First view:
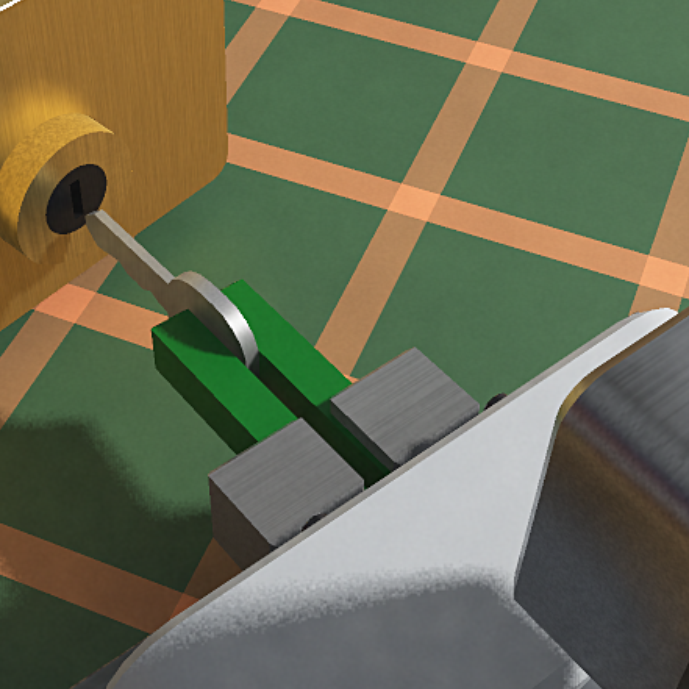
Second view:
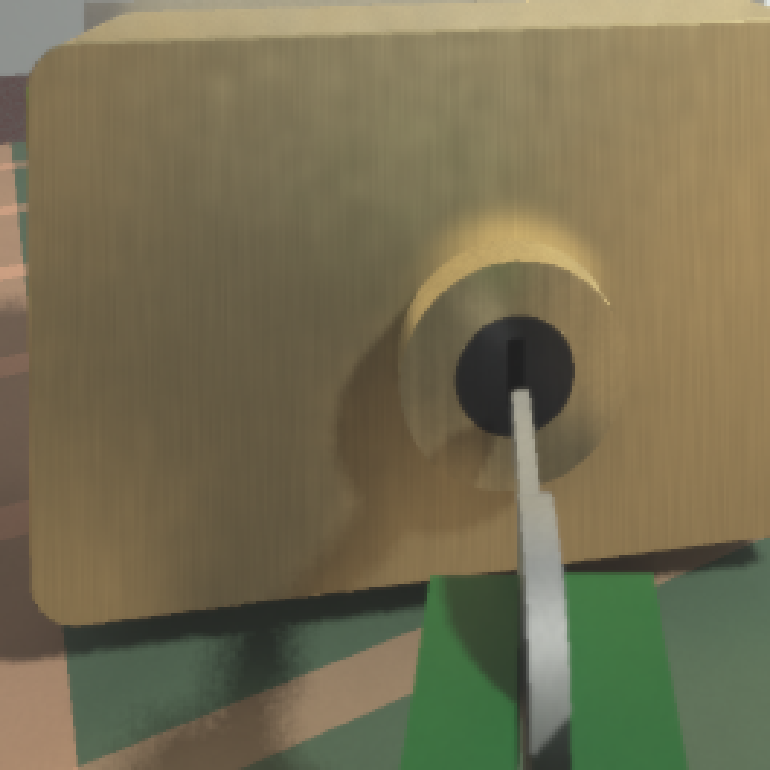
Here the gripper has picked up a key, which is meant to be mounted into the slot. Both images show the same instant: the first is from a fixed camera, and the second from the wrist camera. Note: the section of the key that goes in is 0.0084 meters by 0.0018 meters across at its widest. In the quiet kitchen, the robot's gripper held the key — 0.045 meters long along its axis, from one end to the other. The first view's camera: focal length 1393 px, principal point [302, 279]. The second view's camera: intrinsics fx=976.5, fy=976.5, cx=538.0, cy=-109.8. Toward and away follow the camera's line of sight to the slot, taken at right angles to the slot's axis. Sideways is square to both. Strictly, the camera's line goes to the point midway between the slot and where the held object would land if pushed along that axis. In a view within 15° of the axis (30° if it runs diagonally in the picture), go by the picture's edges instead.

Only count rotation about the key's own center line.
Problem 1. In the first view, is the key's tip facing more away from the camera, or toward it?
away
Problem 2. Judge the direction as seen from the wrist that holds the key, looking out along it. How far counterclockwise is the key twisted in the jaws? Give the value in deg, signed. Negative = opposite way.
0
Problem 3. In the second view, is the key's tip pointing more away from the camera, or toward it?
away
